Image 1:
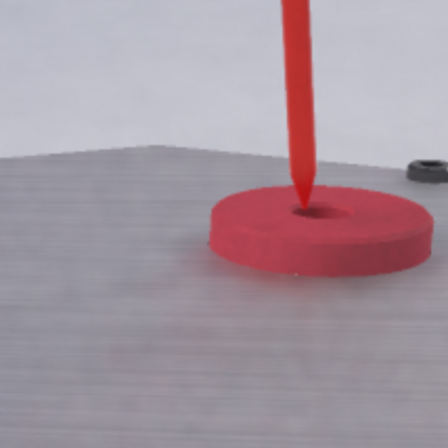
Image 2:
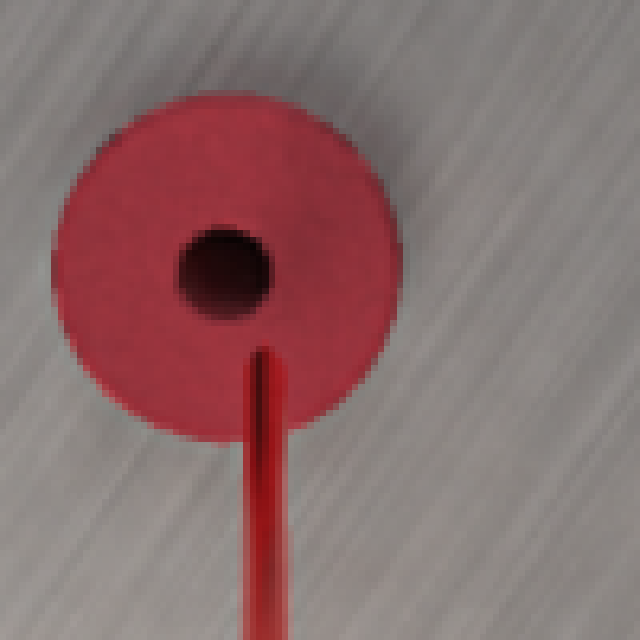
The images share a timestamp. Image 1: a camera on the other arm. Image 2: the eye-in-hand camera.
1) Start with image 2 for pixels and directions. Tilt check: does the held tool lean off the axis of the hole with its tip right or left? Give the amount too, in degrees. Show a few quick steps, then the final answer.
Tip at (265, 345)
20 mm back along its center line: (265, 523)
If it were straight, that would be at (236, 439)
The difference has a component of 27.9 px right
At about 22.41 px/mm, that's 27.9 / 22.41 = 1.2 mm
Its back end leans asin(1.2 / 20) = 3° that way, so its tip points left
Answer: 3 degrees left

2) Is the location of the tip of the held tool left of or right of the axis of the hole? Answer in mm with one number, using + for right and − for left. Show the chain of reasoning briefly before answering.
Tip at (265, 345), hole at (224, 274)
Gap along the axis ≈ 1.1 mm
Pushed straight in, it lands at (266, 341)
Its miss has a component of 41.4 px right
Scale that way ≈ 19.19 px/mm
Offset = 41.4 / 19.19 = 2.2 mm
Answer: 2.2

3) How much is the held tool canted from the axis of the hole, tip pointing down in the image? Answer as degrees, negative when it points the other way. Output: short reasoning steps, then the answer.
Tip at (265, 345)
20 mm back along its center line: (265, 523)
If it were straight, that would be at (236, 439)
The difference has a component of 86.1 px down in the image
At about 21.61 px/mm, that's 86.1 / 21.61 = 4.0 mm
Its back end leans asin(4.0 / 20) = 12° that way, so its tip points up in the image
Answer: -12

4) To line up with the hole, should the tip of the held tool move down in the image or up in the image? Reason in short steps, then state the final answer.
Tip at (265, 345), hole at (224, 274)
Gap along the axis ≈ 1.1 mm
Pushed straight in, it lands at (266, 341)
Its miss has a component of 66.6 px down in the image
Scale that way ≈ 18.84 px/mm
Offset = 66.6 / 18.84 = 3.5 mm
Answer: Up
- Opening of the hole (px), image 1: (321, 210)
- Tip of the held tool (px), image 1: (304, 208)
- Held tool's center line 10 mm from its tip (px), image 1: (299, 93)
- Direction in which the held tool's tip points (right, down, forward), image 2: [0.00, -0.29, 0.96]
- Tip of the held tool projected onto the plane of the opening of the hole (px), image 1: (303, 221)
